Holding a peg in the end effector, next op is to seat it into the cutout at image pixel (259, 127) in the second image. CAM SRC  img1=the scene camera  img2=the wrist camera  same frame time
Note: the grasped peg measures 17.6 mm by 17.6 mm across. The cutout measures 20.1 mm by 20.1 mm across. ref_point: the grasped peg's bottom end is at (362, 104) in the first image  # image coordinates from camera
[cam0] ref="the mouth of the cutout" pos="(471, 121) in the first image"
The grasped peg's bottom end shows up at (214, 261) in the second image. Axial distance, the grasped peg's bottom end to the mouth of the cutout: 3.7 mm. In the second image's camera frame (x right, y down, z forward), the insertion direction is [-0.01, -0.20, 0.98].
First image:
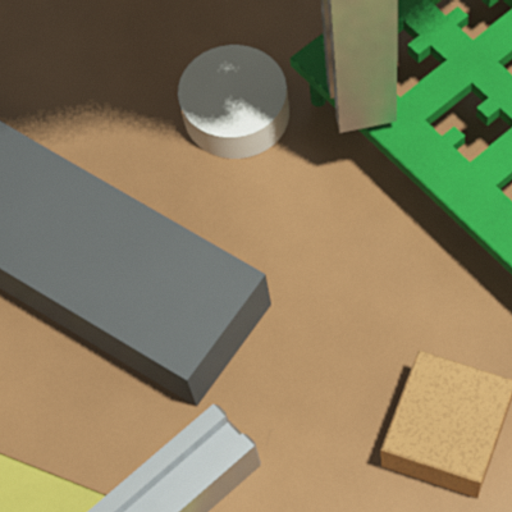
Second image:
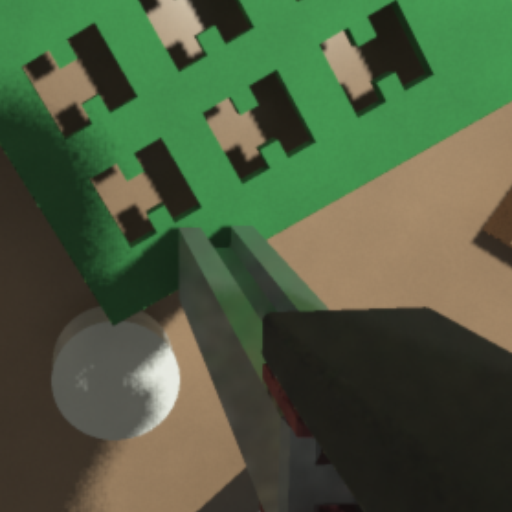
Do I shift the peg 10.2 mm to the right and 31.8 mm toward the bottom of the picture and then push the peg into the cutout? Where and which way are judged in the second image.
No. That move goes the wrong way. Roll the peg 29° anticlockwise, as seen from its rear end. Shift the peg 10.2 mm to the right and 31.8 mm toward the top of the picture. Then push it straight in.

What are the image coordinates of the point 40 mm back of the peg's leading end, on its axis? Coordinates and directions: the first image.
(358, 20)

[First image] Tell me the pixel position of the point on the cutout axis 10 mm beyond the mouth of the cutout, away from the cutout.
(472, 102)

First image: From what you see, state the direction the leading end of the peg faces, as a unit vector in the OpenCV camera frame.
[-0.01, 0.33, 0.94]

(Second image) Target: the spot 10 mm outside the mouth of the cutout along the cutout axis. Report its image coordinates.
(270, 133)

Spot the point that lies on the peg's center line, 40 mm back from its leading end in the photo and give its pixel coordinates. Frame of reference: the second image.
(252, 322)

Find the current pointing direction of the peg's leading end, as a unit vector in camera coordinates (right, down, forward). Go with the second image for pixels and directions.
[-0.01, -0.20, 0.98]

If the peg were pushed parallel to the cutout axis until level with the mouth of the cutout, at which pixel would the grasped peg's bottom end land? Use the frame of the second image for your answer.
(211, 256)

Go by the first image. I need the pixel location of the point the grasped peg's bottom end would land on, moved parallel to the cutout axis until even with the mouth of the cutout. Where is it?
(362, 111)
